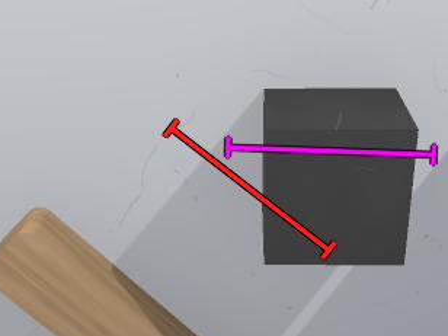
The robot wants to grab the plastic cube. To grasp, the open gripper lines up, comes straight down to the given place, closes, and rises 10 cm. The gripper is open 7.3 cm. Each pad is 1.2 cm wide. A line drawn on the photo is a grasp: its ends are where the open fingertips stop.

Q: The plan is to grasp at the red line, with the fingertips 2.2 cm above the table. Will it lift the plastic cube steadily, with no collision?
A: No.
